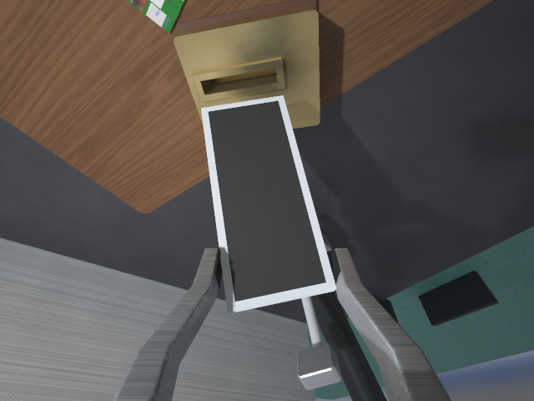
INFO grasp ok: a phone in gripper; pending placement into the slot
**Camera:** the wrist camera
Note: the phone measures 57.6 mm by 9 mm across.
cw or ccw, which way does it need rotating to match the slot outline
ccw
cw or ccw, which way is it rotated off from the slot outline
cw
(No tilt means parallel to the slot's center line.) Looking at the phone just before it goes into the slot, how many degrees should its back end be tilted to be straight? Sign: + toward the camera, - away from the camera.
+24°
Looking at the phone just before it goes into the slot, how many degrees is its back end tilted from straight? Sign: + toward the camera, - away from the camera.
-24°
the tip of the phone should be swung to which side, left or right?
right
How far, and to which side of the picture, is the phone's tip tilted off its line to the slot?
18° to the left
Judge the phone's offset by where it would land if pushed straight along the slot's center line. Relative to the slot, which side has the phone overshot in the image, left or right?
Right
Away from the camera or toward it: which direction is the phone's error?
Away from the camera.
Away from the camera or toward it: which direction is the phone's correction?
Toward the camera.
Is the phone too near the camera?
No
